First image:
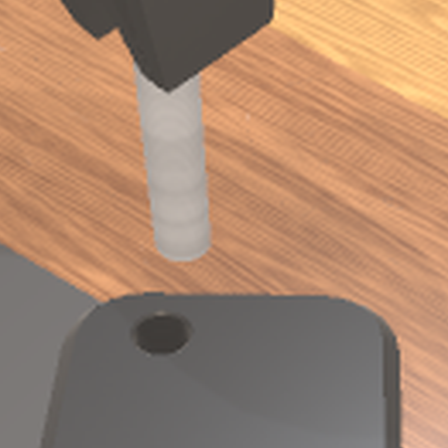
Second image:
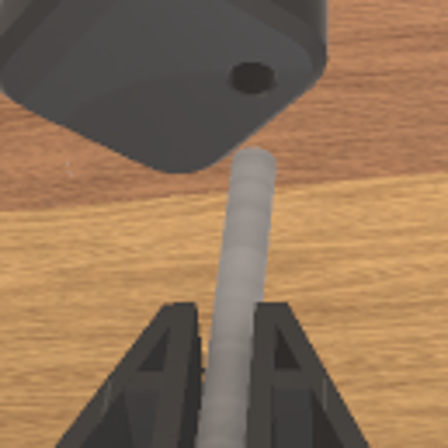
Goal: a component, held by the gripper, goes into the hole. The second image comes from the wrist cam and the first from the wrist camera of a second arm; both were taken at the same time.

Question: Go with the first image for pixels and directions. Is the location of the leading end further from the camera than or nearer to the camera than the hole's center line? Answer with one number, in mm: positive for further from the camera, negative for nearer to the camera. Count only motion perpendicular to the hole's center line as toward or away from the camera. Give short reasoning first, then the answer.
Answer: The first image: leading end at (182, 241), hole at (161, 332)
The second image: leading end at (254, 162), hole at (252, 80)
Let g be the gap along the axis, d the offset away from the first image's camera, and s the offset to the right in the first image
s ≈ 2.6 mm
In the first image it looks 6.8 mm out along the axis: 0.72 g + 0.7 d - 0.01 s = 6.8
In the second image it looks 0.5 mm across the axis (right is positive): 0.9 d - 0.43 s = 0.5
Solving: g = 7.7 mm, d = 1.8 mm
Answer: 1.8

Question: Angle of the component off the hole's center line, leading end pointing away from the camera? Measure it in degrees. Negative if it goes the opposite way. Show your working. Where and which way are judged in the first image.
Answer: If it were straight, the component would be seen about 50° from end-on
It's seen about 46° from end-on
Its rear end leans 50 - 46 = 4° nearer to the camera, so its leading end points further from the camera
Answer: 4
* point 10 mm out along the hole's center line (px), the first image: (147, 237)
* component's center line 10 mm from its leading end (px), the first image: (173, 138)
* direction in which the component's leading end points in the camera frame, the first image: [-0.05, 0.57, 0.82]
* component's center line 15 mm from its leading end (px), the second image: (239, 291)
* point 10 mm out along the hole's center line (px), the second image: (249, 159)
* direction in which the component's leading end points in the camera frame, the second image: [0.05, -0.81, 0.59]
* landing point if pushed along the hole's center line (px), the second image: (256, 101)
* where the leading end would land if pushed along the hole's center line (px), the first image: (191, 313)
